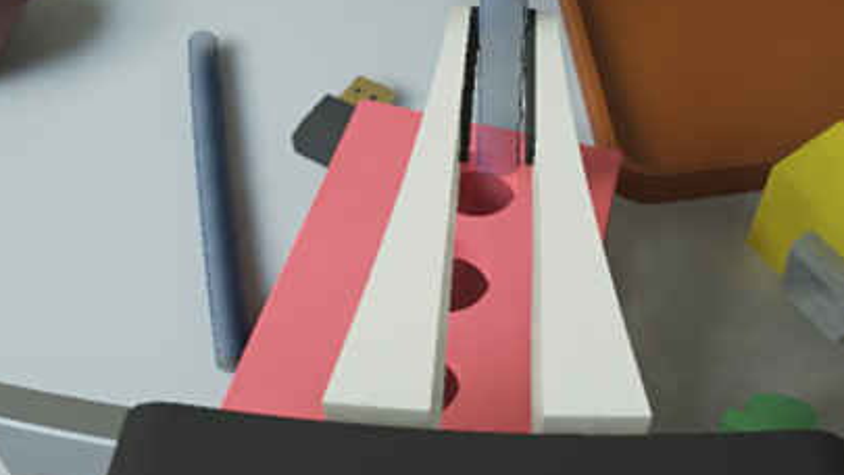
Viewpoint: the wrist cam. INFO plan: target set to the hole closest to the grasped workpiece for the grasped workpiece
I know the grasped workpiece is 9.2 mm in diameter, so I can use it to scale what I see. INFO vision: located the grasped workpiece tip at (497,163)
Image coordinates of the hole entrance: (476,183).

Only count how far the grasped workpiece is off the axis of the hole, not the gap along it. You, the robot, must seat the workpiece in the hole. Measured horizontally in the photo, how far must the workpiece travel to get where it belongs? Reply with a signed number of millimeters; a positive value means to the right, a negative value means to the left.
-4.5 mm

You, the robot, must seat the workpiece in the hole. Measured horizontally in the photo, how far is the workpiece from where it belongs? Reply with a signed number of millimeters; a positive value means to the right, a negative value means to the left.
+4.5 mm

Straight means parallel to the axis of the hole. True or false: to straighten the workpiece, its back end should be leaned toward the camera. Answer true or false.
true

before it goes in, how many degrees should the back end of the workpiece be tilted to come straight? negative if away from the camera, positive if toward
+15.1°

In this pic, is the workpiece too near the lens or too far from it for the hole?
Too near
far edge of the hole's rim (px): (477,151)
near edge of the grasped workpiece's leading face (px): (497,176)
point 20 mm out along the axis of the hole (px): (477,123)
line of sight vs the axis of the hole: 38.0°
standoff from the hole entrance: 13.2 mm
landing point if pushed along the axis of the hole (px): (496,201)
